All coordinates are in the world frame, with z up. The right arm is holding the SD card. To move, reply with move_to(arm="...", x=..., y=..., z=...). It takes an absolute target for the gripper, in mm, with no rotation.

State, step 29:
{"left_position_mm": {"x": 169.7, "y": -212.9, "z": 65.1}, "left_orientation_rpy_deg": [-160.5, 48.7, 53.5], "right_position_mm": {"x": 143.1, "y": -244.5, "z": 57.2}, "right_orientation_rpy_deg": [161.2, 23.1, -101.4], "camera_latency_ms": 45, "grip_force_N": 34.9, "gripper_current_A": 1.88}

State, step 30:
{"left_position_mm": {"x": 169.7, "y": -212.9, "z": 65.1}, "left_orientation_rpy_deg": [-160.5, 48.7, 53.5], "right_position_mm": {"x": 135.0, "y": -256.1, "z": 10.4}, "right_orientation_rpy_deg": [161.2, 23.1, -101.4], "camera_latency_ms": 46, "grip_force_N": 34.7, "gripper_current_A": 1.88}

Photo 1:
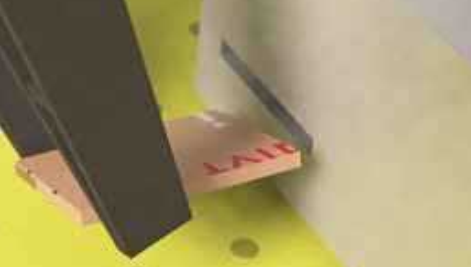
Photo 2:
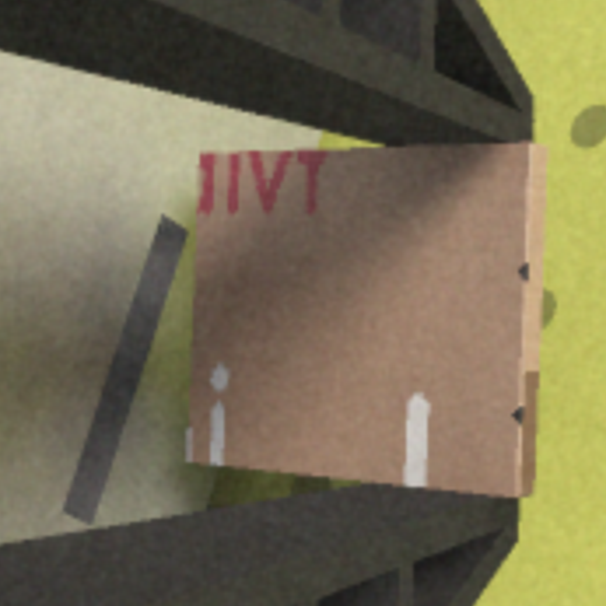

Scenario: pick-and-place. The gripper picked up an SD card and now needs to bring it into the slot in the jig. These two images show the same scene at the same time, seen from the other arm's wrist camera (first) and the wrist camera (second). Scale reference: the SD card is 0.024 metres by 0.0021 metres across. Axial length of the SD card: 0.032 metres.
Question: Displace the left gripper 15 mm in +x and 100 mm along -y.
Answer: move_to(arm="left", x=184.7, y=-312.9, z=65.1)
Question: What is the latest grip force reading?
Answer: 34.7 N
